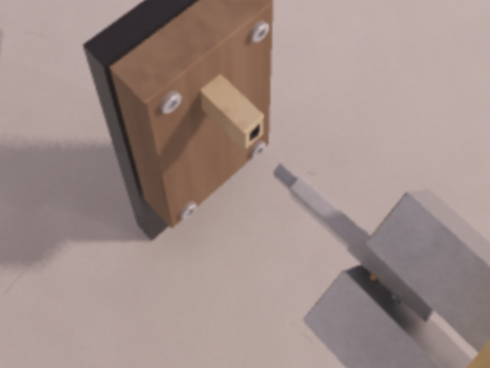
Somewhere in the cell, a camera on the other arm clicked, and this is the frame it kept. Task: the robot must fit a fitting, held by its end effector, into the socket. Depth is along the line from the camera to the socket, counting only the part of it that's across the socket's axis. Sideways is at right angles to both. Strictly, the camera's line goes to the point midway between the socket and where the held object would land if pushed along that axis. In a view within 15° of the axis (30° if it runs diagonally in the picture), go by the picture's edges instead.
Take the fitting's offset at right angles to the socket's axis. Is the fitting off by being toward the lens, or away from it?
Toward the lens, 6.9 mm.
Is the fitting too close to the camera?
Yes.
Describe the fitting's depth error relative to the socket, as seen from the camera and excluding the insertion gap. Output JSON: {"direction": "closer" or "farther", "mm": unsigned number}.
{"direction": "closer", "mm": 6.9}
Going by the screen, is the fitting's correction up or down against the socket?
The correction is up on the screen.
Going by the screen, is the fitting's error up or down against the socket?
The error is down on the screen.
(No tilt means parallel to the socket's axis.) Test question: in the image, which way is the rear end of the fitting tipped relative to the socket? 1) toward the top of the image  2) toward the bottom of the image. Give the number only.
1
